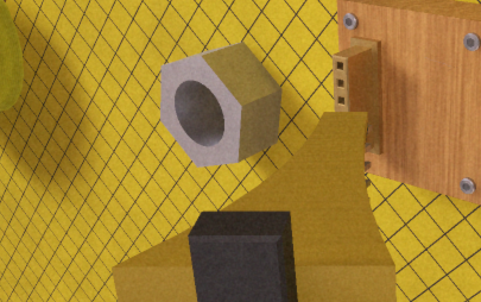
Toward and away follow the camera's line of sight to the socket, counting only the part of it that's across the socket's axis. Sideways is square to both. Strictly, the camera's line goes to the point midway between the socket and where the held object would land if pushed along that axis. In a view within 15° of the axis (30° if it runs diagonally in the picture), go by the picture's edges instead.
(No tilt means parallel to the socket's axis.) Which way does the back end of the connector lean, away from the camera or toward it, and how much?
Toward the camera, 16 degrees.
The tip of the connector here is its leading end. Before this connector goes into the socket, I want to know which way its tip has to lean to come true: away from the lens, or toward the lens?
Toward the lens
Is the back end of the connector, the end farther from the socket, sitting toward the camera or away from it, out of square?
Toward the camera
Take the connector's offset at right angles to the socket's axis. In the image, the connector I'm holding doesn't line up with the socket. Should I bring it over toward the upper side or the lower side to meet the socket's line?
upper
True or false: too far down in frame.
True
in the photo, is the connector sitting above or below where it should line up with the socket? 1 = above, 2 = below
2
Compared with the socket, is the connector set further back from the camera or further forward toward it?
Further forward
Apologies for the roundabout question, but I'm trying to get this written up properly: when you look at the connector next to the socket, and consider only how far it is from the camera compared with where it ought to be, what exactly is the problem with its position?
It's too close to the camera
